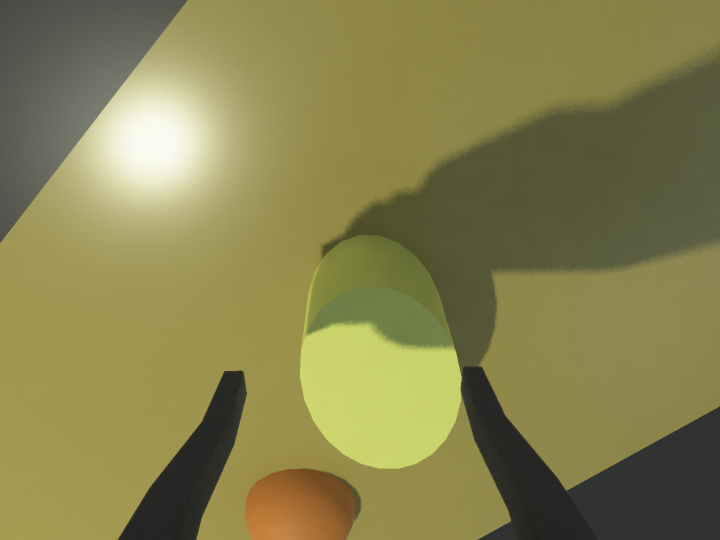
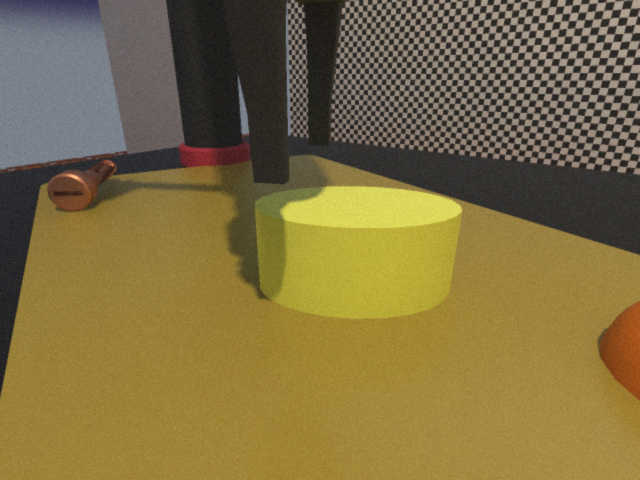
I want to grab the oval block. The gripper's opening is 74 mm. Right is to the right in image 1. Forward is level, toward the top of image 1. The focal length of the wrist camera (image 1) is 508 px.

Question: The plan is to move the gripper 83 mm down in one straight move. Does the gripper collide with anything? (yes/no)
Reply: yes

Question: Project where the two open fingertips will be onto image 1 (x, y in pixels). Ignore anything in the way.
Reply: [275, 265] and [428, 263]

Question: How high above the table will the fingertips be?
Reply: -17 mm

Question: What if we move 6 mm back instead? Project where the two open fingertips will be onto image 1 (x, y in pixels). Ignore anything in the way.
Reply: [247, 395] and [459, 391]

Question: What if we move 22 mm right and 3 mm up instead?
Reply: [308, 388] and [526, 384]

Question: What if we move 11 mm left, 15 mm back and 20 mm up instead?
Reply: [206, 462] and [436, 457]

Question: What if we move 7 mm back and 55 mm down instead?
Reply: [269, 310] and [435, 308]

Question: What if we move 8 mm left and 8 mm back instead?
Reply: [224, 401] and [436, 397]

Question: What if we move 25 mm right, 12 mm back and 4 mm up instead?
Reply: [319, 416] and [531, 412]

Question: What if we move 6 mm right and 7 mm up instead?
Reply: [259, 397] and [483, 393]
